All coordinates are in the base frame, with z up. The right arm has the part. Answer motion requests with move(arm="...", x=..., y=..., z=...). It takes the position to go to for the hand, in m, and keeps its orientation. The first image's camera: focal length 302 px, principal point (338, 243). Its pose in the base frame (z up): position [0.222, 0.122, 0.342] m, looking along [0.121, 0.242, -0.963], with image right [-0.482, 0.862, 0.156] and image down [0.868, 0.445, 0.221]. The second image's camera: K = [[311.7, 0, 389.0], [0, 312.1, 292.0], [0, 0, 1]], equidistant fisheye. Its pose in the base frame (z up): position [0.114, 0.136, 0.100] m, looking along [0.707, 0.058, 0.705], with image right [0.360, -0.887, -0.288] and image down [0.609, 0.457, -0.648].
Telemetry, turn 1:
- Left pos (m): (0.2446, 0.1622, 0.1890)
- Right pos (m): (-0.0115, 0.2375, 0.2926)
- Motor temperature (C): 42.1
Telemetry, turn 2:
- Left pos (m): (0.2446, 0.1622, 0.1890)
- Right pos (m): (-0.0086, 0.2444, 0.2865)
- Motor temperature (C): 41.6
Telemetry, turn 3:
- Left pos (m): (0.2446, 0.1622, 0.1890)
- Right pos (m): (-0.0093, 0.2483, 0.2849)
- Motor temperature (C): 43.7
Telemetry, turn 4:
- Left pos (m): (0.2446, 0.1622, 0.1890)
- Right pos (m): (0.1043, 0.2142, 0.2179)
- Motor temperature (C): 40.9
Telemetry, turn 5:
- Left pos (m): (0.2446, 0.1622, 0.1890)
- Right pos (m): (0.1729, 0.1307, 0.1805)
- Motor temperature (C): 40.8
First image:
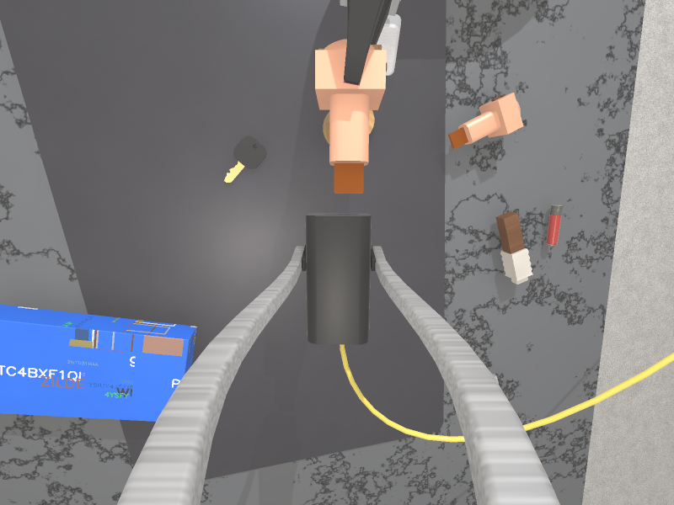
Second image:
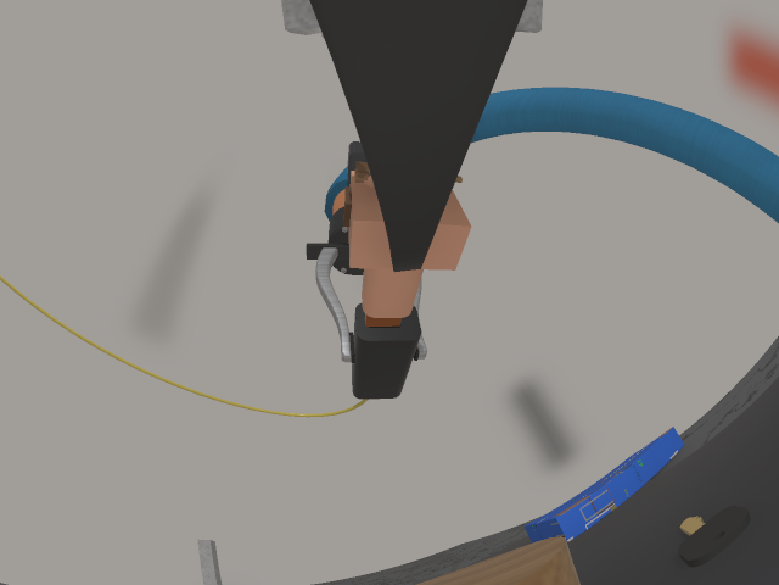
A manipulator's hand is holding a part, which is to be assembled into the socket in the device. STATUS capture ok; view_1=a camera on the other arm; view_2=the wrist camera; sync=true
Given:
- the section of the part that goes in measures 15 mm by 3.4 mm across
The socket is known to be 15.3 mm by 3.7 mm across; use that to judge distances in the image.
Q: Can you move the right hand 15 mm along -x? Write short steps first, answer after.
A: Now at (0.1729, 0.1307, 0.1805)
Move by (-0.0150, 0.0000, 0.0000)
x: 0.1729 - 0.0150 = 0.1579
y: 0.1307 + 0.0000 = 0.1307
z: 0.1805 + 0.0000 = 0.1805
Answer: move(arm="right", x=0.1579, y=0.1307, z=0.1805)

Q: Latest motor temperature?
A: 40.8 C
